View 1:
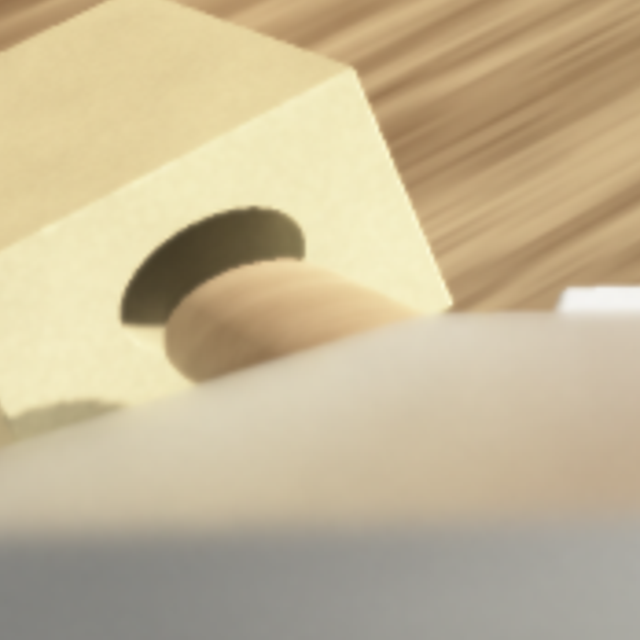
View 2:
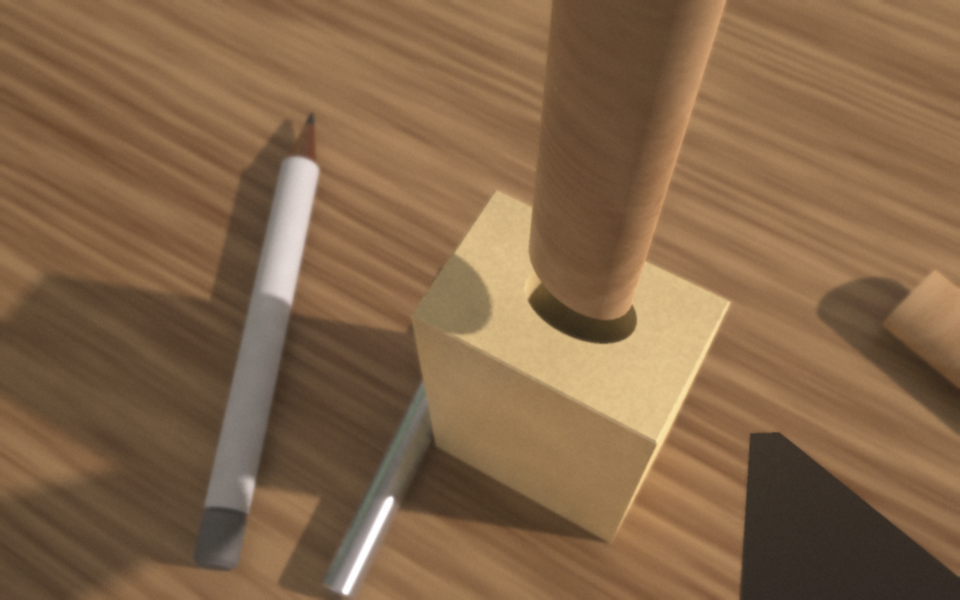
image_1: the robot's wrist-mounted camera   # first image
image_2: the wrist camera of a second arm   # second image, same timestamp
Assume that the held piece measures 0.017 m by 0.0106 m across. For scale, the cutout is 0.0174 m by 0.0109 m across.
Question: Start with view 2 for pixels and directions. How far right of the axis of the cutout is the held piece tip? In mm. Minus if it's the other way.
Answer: -0.7
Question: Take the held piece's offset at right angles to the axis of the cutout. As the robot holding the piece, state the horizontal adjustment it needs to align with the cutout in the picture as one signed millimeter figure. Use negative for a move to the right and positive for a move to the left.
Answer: -0.7 mm
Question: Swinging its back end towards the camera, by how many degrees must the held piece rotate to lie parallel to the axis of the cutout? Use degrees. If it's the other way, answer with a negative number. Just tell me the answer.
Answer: 1.5
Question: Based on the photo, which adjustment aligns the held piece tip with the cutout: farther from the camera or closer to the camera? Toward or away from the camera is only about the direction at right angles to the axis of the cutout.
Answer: farther
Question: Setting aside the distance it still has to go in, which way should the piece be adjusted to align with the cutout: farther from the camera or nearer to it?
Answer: Farther
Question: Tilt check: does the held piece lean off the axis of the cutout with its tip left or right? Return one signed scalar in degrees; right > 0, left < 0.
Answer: -1.1
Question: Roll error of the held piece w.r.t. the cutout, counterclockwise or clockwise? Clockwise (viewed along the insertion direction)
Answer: clockwise
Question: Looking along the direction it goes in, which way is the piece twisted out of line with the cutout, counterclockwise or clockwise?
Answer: It's twisted 19.1° clockwise out of line.
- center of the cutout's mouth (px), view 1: (214, 279)
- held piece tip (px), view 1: (264, 325)
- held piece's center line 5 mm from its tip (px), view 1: (286, 338)
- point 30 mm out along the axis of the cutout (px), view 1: (350, 367)
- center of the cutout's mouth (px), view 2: (580, 303)
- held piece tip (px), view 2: (580, 270)
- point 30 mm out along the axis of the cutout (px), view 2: (598, 191)
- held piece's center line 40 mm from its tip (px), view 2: (619, 71)
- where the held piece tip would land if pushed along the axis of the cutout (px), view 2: (574, 308)
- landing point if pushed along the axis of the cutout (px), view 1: (216, 293)
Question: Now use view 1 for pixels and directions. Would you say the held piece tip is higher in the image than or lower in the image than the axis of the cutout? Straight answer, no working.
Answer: lower
